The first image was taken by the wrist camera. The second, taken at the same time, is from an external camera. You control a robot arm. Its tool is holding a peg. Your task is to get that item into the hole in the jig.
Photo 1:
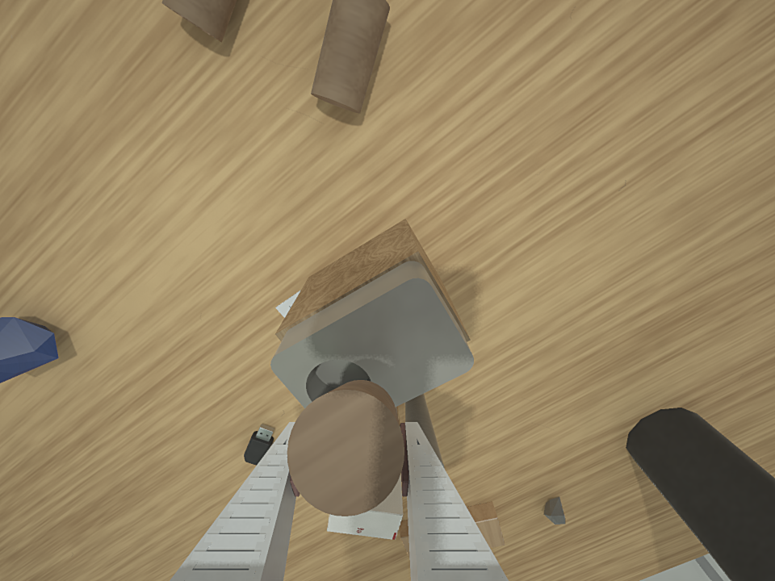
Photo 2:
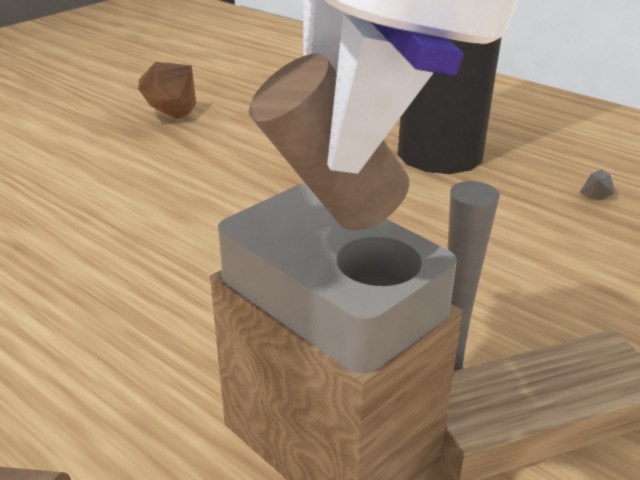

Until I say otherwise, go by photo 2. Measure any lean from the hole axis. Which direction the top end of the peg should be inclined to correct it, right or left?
It should be inclined to the right.

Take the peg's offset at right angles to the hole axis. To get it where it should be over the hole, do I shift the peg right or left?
right

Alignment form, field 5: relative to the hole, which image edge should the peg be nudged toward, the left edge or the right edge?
Right edge

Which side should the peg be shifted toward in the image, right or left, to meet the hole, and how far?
Right, 4 mm

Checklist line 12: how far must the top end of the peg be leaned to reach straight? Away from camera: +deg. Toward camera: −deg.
13°

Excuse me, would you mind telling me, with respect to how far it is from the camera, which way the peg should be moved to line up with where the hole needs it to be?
Nearer the camera

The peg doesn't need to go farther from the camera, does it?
No, it doesn't.
